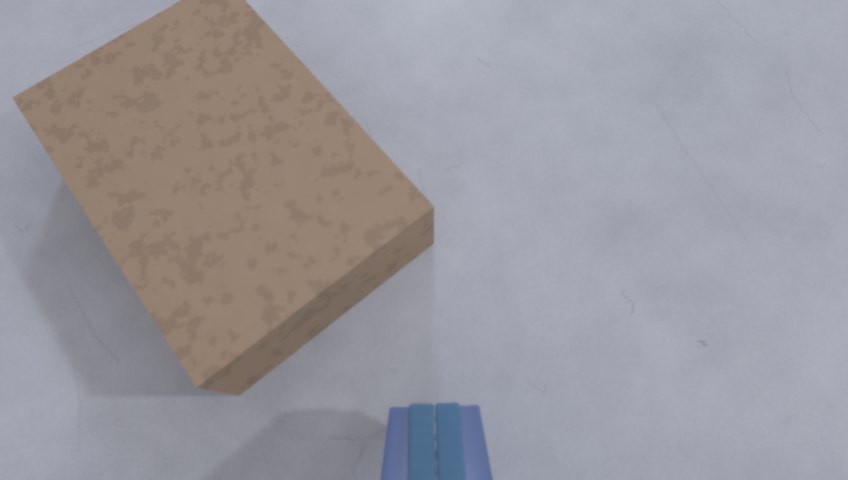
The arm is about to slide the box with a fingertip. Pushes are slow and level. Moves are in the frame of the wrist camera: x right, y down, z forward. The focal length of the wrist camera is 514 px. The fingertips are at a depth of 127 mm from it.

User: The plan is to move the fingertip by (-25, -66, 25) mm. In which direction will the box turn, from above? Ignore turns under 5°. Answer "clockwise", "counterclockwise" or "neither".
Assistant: counterclockwise

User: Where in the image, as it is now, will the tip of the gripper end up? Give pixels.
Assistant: (348, 178)

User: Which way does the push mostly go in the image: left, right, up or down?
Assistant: up

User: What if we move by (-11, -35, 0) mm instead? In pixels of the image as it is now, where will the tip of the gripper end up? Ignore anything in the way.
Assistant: (390, 291)

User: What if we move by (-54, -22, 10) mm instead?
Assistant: (231, 334)
